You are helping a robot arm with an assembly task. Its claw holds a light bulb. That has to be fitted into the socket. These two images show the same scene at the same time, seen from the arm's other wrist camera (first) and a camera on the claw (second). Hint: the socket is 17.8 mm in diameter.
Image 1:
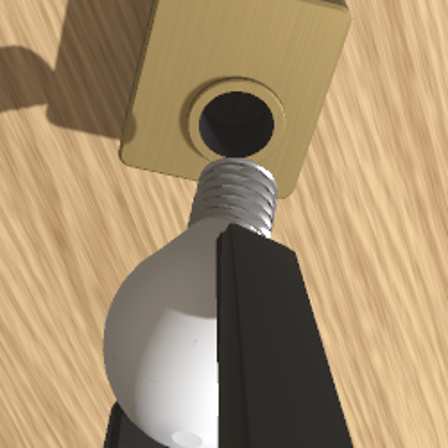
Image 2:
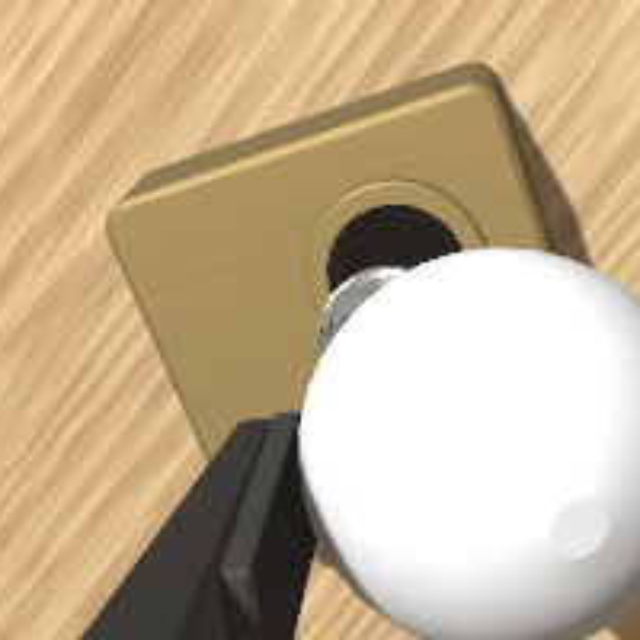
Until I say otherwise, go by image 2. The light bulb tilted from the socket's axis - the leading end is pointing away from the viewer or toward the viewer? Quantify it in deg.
5 deg away

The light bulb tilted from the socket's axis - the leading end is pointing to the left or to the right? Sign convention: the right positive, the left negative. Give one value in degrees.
-19

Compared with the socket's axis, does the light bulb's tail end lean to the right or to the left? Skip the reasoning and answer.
Right
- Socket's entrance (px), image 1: (236, 125)
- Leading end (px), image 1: (238, 183)
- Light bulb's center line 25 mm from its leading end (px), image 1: (219, 280)
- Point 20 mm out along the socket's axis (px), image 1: (239, 168)
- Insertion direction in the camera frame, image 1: [0.01, -0.42, 0.91]
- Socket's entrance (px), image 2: (397, 274)
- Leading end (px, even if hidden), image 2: (385, 337)
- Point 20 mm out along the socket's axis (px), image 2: (387, 320)
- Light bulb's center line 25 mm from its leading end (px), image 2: (456, 407)
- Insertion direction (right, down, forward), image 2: [-0.03, -0.40, 0.92]
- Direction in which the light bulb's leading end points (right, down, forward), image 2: [-0.36, -0.36, 0.86]
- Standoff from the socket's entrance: 26.1 mm
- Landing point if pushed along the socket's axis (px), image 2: (399, 275)
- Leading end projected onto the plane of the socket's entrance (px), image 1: (235, 125)

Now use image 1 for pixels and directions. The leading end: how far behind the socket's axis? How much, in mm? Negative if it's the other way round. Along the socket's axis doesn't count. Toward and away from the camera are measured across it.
0.1

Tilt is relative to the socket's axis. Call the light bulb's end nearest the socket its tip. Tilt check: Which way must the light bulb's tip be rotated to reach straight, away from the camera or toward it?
The tip must be rotated 16° away from the camera.

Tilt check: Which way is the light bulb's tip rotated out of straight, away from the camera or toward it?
The tip is rotated 16° toward the camera.
